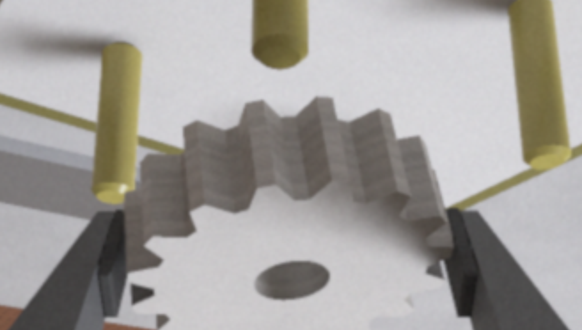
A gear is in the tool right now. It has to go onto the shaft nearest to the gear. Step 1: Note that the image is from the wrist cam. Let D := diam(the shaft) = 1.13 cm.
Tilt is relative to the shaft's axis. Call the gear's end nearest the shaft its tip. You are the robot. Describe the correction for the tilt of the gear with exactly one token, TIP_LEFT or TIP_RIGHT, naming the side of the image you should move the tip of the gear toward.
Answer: TIP_RIGHT
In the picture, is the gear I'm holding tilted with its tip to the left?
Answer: Yes
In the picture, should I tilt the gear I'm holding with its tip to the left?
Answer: No
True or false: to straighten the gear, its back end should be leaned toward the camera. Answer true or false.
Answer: false
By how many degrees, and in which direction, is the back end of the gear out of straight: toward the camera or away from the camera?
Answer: 11°, toward the camera
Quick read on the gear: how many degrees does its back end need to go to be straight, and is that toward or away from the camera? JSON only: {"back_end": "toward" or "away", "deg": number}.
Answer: {"back_end": "away", "deg": 11}
